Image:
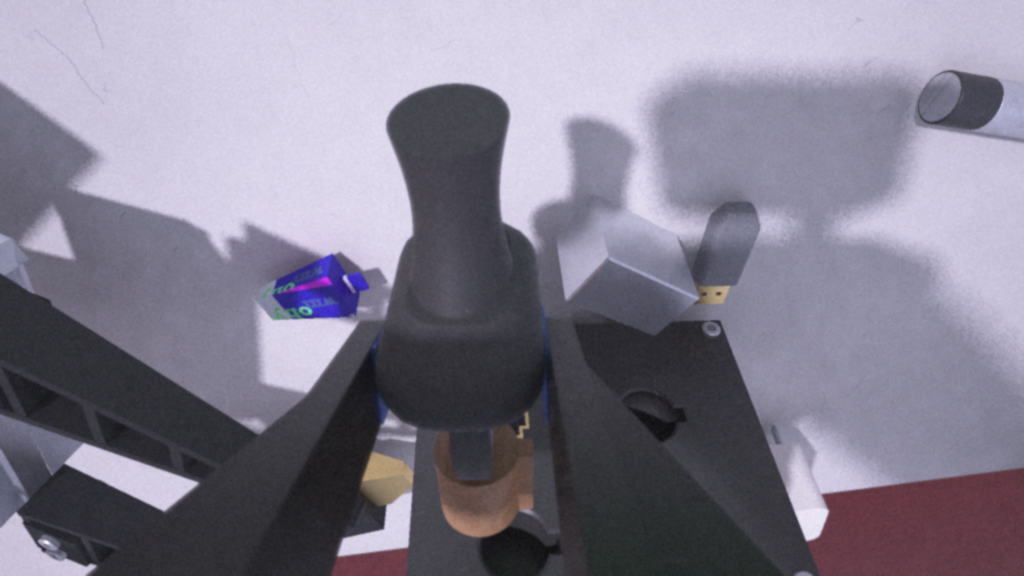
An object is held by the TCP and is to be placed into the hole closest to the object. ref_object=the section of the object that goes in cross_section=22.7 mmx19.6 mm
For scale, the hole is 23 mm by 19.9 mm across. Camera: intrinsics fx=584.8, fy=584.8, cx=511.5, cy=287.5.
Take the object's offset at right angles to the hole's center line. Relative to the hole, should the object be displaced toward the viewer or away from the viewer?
Toward the viewer

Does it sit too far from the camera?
Yes.

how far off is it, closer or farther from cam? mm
farther, 1 mm

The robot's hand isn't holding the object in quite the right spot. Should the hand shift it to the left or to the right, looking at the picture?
It should shift it to the right.

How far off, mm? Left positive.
9 mm

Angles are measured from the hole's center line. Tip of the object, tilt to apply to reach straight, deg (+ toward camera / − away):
-6.8°

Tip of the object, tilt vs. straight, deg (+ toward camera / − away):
6.8°

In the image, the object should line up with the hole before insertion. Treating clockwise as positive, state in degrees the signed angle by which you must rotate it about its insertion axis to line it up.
-2.3°

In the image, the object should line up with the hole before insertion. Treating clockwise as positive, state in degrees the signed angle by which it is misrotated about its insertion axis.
+2.3°

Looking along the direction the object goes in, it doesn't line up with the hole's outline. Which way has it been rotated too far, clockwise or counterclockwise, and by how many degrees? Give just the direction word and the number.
clockwise 2.3
